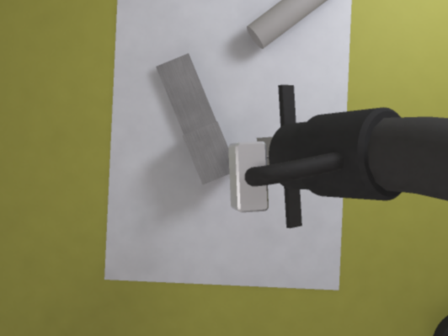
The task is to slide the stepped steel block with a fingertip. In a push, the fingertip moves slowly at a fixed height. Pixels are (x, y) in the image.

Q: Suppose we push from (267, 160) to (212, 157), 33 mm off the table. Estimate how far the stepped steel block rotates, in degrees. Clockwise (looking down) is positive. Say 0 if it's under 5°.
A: 16
